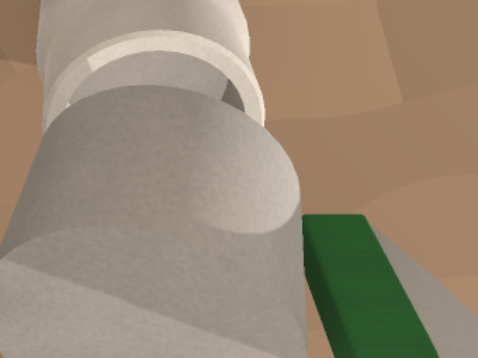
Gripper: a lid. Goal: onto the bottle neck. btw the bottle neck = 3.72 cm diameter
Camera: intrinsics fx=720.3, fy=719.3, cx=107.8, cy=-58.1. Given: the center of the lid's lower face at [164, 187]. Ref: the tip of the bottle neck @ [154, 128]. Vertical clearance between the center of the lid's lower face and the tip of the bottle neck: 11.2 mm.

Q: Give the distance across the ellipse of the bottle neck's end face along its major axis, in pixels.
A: 215 px
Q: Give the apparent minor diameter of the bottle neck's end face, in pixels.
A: 171 px
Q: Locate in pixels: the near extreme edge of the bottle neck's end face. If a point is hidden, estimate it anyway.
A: [140, 38]
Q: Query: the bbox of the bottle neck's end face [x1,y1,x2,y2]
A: [47, 37, 261, 208]
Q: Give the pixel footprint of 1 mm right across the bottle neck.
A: 6.0
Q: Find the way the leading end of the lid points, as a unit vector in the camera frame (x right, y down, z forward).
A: [0.19, -0.47, 0.86]
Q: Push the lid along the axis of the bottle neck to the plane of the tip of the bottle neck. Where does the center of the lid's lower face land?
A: [156, 139]
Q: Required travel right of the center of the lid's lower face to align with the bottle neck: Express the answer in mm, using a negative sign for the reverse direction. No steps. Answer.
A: -0.2
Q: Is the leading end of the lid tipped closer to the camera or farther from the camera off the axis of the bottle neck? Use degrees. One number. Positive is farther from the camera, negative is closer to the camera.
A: -2
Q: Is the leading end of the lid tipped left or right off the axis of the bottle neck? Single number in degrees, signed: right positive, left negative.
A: 14
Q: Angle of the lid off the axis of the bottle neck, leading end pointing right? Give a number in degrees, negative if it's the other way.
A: 14
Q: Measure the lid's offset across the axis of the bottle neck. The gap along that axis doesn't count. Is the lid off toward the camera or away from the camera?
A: away from the camera
